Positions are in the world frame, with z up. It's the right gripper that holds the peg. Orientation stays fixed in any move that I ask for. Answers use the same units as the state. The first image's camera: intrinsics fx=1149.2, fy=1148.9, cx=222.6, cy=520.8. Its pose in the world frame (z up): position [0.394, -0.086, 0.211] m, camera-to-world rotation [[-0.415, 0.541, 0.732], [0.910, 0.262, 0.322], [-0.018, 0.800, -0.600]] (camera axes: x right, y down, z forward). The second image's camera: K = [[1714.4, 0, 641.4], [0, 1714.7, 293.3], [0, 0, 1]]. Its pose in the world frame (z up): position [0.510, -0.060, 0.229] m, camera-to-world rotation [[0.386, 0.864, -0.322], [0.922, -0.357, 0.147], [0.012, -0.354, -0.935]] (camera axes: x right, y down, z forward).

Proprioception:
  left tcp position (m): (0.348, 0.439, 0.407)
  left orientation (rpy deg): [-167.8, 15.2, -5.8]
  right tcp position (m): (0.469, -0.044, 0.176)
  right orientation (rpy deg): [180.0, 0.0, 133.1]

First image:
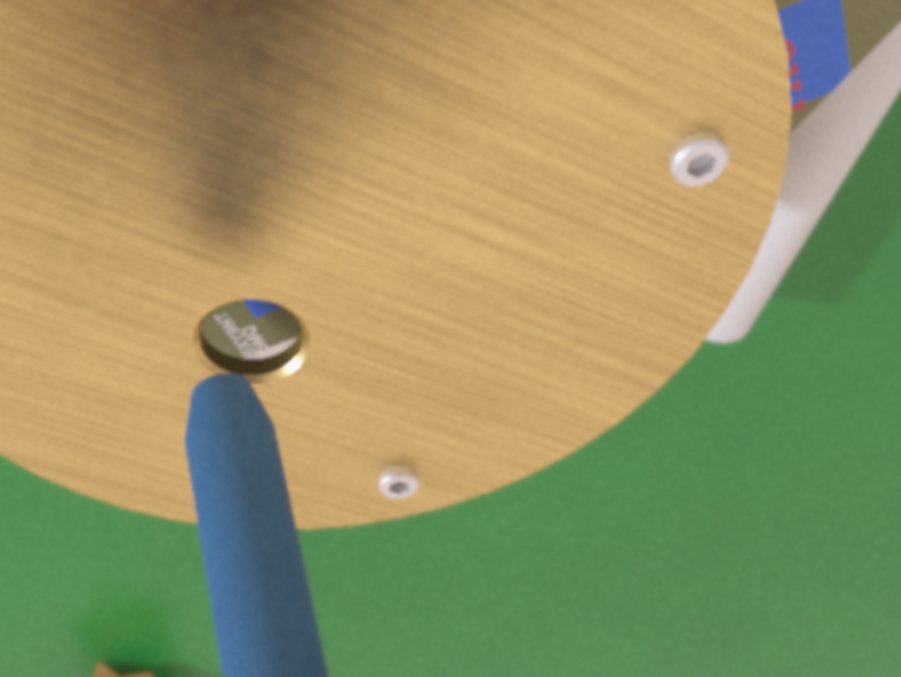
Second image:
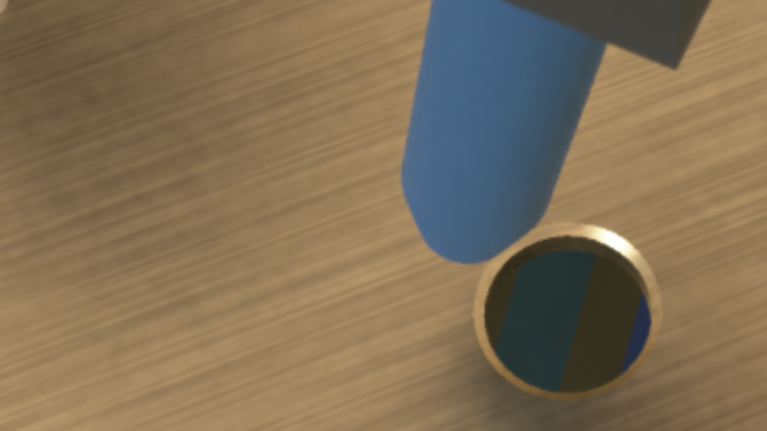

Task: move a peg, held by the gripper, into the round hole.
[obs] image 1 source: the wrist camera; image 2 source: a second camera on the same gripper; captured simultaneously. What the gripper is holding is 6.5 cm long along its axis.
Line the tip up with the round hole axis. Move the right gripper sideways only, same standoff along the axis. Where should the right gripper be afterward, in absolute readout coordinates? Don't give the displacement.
(0.472, -0.039, 0.176)
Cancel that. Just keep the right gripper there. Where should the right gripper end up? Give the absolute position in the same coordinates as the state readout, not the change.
(0.469, -0.044, 0.176)
